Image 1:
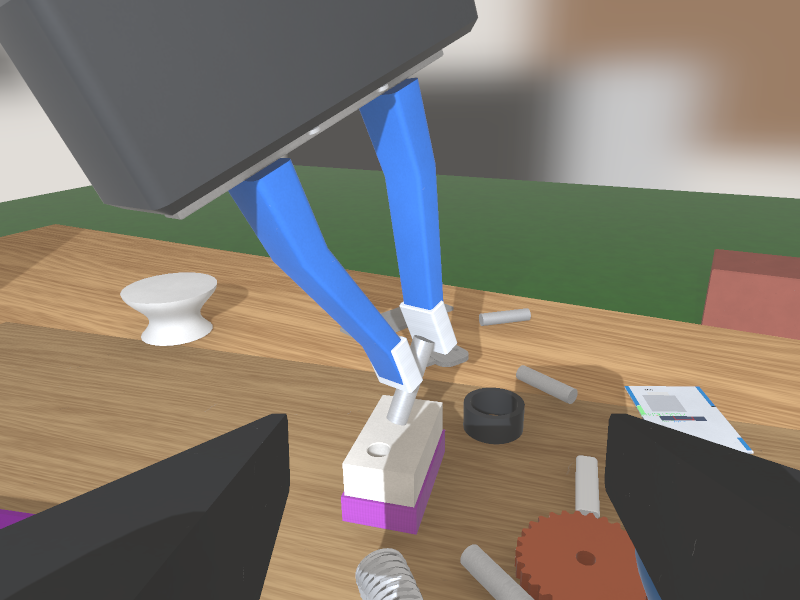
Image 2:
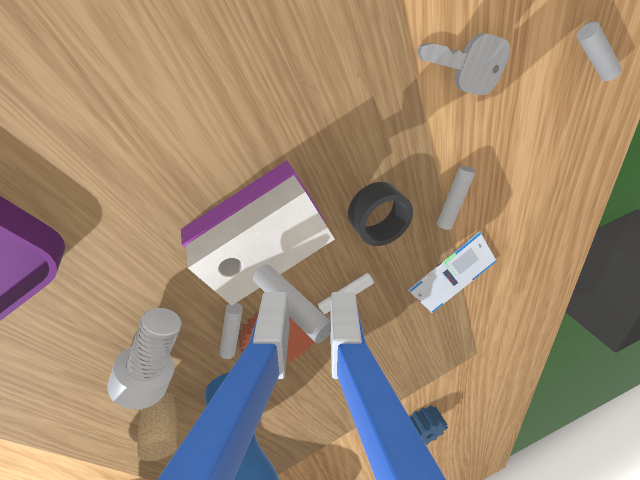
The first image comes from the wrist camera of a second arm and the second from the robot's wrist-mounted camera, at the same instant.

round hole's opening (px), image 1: (378, 449)
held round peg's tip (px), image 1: (396, 420)
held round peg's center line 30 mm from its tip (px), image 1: (417, 359)
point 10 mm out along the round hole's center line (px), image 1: (377, 430)
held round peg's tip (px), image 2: (262, 273)
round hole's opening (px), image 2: (230, 267)
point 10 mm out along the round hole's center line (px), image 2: (234, 282)
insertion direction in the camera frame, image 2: [-0.34, -0.56, 0.75]
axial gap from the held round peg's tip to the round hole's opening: 9.0 mm
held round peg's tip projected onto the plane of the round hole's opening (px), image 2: (258, 261)
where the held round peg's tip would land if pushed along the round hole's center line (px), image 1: (396, 437)

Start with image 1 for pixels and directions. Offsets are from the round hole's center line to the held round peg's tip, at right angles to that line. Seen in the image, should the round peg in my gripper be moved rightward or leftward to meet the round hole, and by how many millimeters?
Leftward, 8.5 mm

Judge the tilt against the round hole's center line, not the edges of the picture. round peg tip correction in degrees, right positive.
19.8

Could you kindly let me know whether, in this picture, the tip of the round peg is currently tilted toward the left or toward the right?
The tip is tilted toward the left.

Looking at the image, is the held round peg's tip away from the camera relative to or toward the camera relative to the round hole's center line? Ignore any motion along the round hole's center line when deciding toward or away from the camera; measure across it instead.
away

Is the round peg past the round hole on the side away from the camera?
Yes

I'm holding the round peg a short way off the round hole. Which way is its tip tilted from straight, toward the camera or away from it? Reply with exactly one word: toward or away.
toward

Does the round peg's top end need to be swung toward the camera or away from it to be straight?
The top end needs to be swung toward the camera.
